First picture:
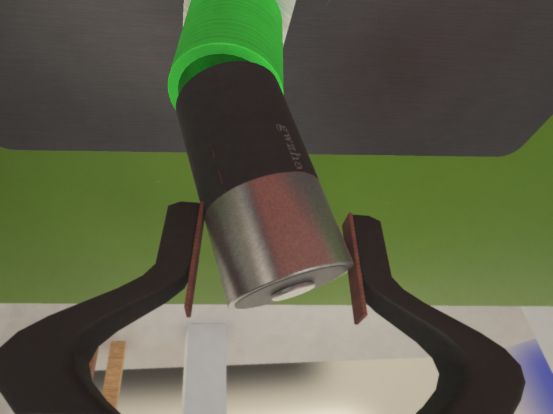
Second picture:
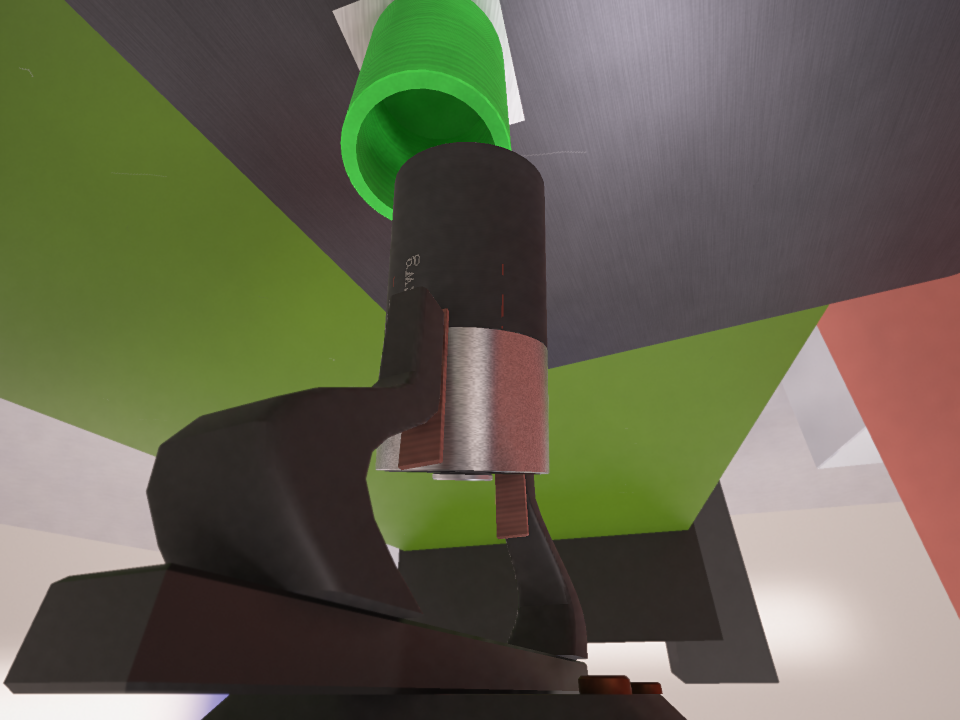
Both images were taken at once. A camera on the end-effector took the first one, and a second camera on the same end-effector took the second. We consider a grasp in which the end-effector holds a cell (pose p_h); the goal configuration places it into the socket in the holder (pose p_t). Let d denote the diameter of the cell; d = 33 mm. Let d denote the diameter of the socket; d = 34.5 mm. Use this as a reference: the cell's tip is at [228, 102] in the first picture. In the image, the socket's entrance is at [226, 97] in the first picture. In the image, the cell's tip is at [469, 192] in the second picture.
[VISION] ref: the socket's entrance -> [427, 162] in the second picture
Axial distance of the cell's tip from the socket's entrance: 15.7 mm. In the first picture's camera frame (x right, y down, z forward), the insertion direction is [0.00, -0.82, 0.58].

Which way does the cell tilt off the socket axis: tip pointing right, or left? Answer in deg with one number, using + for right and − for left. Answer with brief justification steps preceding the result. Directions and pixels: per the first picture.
Tip at [228, 102]
50 mm back along its center line: [278, 248]
If it were straight, that would be at [212, 240]
The difference has a component of 69.9 px right
At about 4.04 px/mm, that's 69.9 / 4.04 = 17.3 mm
Its rear end leans asin(17.3 / 50) = 20° that way, so its tip points left
Answer: -20
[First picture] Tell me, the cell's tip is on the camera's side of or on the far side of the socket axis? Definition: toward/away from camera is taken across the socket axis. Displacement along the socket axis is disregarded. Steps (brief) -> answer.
The first picture: tip at [228, 102], socket at [226, 97]
The second picture: tip at [469, 192], socket at [427, 162]
Let g be the gap along the axis, d the offset away from the first picture's camera, and s the offset to the right in the first picture
s ≈ 1.0 mm
In the first picture it looks 1.2 mm out along the axis: 0.62 g + 0.79 d = 1.2
In the second picture it looks 10.0 mm across the axis (right is positive): -0.88 d + 0.48 s = 10.0
Solving: g = 15.7 mm, d = -10.8 mm
Answer: Camera's side
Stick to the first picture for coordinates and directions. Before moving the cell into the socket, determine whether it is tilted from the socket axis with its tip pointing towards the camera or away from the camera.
Towards
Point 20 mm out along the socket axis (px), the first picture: [221, 136]
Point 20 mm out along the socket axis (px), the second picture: [421, 213]
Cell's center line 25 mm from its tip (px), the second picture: [467, 297]
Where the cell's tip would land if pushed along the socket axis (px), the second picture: [470, 152]
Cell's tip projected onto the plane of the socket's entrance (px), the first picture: [232, 72]
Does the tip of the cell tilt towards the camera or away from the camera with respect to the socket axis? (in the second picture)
Towards
